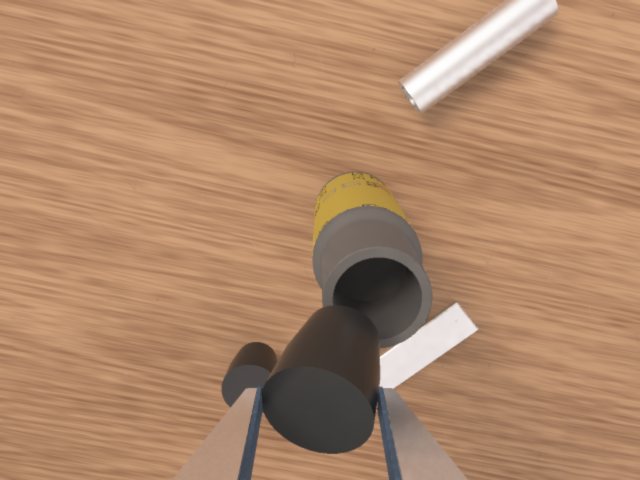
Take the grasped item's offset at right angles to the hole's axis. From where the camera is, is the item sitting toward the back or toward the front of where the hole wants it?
back
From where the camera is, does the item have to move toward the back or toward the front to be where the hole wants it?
front
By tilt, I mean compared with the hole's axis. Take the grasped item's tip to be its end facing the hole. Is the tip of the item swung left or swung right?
It's swung right.
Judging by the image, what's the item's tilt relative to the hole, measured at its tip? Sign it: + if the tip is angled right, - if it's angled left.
16°
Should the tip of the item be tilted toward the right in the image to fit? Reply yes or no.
no
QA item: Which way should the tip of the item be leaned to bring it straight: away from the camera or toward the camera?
The tip should be leaned 9° away from the camera.
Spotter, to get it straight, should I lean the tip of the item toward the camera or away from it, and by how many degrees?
Away from the camera, 9°
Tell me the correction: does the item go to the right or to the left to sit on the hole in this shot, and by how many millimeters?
To the right, 11.5 millimeters
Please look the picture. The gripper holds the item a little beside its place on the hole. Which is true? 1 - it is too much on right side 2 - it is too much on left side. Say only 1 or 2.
2
